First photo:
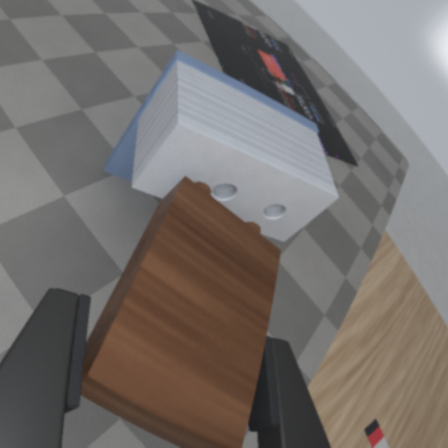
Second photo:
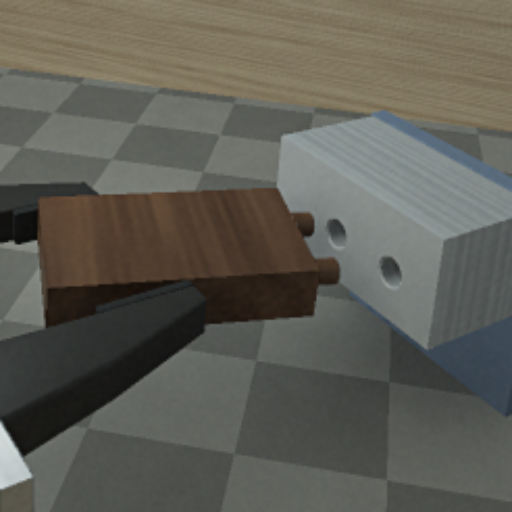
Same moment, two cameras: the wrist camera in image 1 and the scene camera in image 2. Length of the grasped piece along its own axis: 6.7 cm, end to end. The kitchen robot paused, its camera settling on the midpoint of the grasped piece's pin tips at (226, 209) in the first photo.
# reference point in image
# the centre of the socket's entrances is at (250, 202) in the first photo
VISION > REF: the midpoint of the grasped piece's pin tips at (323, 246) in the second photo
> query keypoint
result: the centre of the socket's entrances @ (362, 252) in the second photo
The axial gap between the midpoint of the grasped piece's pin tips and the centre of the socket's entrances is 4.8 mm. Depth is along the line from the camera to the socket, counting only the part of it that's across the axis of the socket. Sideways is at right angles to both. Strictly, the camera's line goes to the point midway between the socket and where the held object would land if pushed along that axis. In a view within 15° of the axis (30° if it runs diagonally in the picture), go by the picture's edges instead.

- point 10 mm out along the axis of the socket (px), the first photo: (254, 228)
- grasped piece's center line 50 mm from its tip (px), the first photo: (178, 352)
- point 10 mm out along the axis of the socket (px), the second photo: (329, 262)
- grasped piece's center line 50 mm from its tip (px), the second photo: (118, 258)
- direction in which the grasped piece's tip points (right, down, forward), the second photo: [0.97, 0.00, 0.26]
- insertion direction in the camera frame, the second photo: [0.83, -0.11, 0.55]
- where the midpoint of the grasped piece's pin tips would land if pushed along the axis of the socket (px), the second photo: (339, 241)
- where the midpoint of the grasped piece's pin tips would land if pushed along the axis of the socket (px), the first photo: (225, 196)

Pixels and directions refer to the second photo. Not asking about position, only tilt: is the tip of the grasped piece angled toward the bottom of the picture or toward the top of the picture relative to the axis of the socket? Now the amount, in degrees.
down, 12°

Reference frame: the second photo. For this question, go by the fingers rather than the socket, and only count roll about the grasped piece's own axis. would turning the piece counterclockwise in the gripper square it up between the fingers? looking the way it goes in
yes

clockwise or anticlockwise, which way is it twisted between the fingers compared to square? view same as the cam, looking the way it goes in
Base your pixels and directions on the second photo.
clockwise

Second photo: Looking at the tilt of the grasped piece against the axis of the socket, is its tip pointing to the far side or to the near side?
near side

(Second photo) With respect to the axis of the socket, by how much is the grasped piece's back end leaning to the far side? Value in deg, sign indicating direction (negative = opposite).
16

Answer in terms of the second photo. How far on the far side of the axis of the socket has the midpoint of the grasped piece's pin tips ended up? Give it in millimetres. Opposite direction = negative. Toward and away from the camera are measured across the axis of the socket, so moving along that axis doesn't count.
7.6

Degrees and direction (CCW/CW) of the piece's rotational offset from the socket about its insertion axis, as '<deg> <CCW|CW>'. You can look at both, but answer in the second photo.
4 CW

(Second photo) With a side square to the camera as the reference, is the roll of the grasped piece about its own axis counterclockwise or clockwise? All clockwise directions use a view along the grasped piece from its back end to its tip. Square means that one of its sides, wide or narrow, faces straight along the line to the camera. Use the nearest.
clockwise

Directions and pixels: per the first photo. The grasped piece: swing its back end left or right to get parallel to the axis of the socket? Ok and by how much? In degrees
right, 15°

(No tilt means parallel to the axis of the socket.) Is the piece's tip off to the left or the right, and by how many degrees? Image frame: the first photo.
The right, 15°
